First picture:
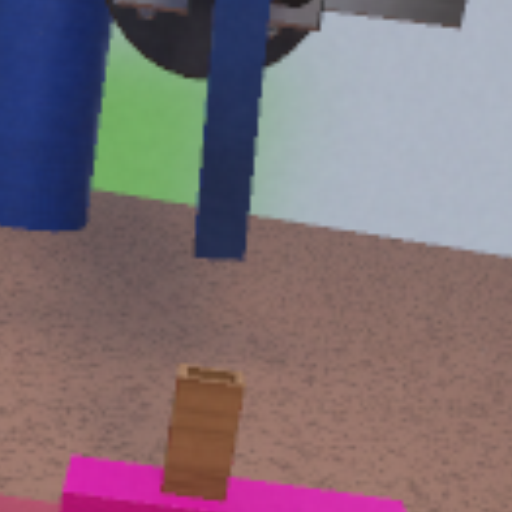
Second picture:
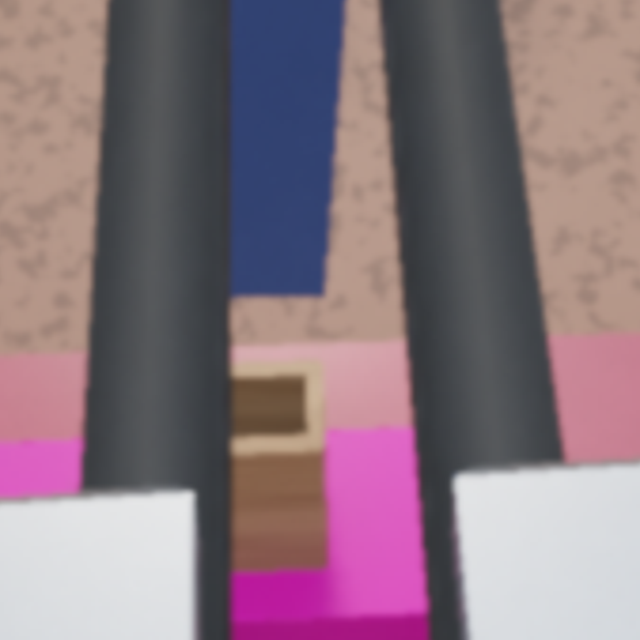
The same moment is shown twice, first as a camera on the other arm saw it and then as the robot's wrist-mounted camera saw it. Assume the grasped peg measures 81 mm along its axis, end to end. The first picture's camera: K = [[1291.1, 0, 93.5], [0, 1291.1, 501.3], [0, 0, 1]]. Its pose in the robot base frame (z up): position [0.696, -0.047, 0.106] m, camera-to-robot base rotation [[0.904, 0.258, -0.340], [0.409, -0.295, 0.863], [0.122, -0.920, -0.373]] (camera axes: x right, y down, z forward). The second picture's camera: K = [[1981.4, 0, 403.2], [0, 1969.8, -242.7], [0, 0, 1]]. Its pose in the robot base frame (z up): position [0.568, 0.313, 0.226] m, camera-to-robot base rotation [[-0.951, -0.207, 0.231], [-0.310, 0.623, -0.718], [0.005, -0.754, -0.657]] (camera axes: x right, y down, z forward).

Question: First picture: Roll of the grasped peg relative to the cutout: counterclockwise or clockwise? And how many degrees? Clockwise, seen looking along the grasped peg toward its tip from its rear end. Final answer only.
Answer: 1.5° counterclockwise
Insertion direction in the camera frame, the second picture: [0.00, 0.75, 0.66]
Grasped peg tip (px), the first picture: (218, 255)
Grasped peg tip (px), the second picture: (273, 269)
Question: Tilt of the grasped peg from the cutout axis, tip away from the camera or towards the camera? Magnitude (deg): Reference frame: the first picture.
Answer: 4.6° away
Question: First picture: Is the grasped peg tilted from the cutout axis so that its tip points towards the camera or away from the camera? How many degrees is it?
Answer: 4.6° away
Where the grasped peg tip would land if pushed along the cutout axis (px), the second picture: (282, 405)
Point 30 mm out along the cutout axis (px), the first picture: (234, 234)
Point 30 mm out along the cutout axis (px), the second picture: (245, 242)
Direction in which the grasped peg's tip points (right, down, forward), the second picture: [-0.07, 0.80, 0.59]
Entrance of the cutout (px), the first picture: (211, 374)
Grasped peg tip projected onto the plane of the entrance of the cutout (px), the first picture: (199, 373)
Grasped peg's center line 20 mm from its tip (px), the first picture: (227, 156)
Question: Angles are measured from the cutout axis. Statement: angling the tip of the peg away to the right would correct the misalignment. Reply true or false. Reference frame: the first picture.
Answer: false
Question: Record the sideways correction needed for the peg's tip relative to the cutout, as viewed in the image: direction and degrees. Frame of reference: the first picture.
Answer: Left, 3.7°
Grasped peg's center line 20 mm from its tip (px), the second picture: (279, 132)
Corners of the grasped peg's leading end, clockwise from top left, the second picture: (221, 242), (322, 241), (325, 297), (221, 298)
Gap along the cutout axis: 25 mm
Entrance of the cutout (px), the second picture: (258, 406)
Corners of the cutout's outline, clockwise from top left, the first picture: (187, 366), (235, 373), (236, 382), (187, 376)
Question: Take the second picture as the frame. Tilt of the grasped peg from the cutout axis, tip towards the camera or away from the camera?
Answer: Towards
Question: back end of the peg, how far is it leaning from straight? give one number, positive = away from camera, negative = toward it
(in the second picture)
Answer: +4.0°
